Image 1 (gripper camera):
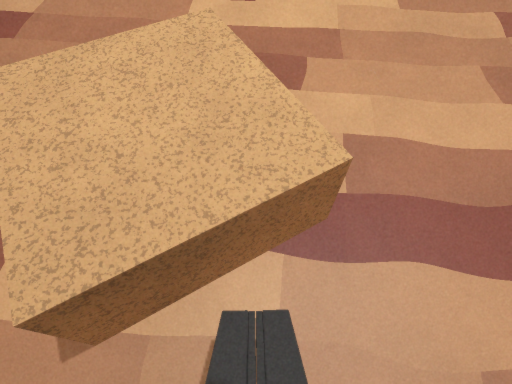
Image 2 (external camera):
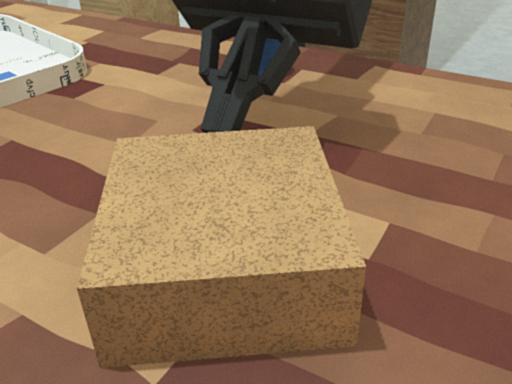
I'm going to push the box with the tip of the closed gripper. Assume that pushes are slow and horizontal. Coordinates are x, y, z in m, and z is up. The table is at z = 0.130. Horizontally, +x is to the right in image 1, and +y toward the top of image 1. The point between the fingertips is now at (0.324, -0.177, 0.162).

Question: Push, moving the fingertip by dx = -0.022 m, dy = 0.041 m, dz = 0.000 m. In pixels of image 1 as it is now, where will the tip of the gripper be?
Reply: (202, 217)

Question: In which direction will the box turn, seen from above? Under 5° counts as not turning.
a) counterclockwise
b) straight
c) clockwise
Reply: b

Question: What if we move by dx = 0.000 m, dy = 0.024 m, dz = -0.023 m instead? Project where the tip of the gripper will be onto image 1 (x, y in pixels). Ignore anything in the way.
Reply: (255, 277)

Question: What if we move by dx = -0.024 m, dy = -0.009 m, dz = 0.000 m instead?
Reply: (179, 358)
